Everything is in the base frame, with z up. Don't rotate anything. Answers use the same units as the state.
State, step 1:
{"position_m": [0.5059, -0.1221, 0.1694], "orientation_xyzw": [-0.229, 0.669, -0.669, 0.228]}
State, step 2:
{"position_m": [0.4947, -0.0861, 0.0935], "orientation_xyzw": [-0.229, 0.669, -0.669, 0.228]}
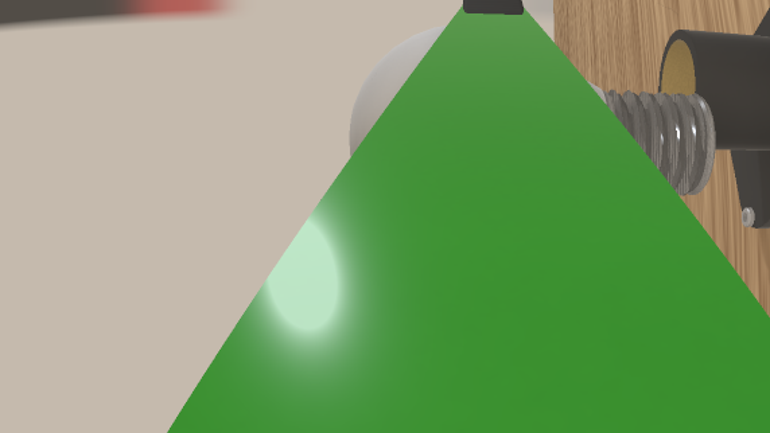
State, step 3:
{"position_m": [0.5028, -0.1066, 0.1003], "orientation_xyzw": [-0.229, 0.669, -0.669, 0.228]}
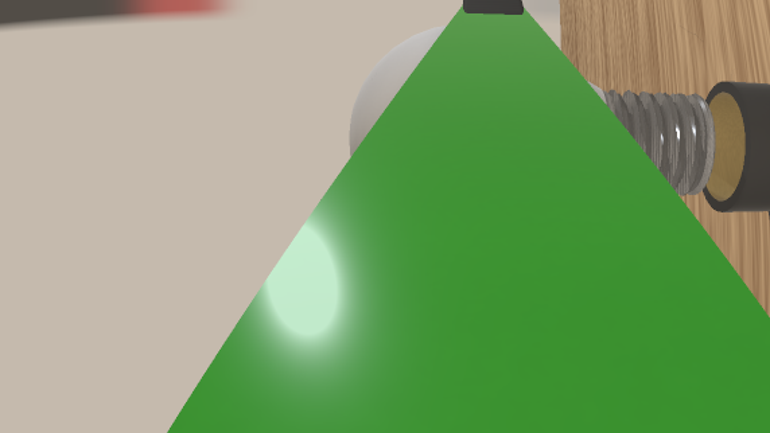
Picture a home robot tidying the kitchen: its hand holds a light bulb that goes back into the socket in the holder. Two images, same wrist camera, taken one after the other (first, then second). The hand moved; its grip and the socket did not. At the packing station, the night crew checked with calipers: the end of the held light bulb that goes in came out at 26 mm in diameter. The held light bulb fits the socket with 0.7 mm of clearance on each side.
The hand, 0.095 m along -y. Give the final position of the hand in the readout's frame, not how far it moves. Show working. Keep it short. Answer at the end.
Now at [0.5028, -0.1066, 0.1003]
Move by [0.0000, -0.0950, 0.0000]
x: 0.5028 + 0.0000 = 0.5028
y: -0.1066 - 0.0950 = -0.2016
z: 0.1003 + 0.0000 = 0.1003
So: [0.5028, -0.2016, 0.1003]
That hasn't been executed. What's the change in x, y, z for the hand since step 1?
[-0.0031, 0.0155, -0.0691]
